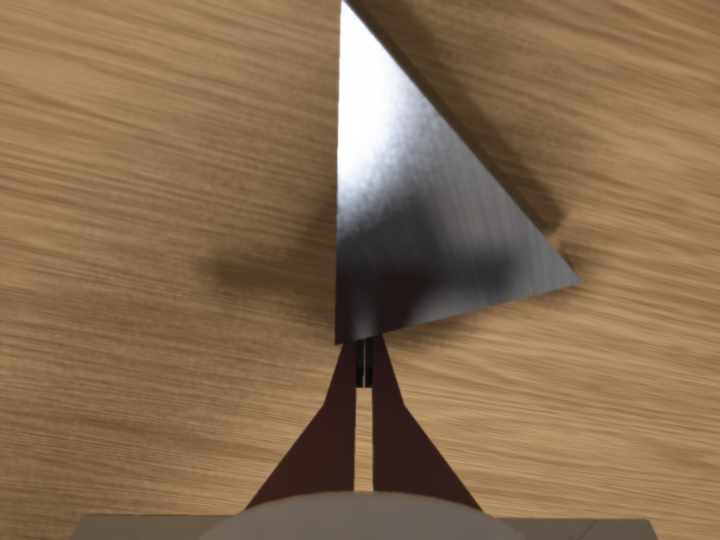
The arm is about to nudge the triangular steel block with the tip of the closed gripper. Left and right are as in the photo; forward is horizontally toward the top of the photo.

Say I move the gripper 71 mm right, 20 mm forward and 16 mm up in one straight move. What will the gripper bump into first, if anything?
Nothing
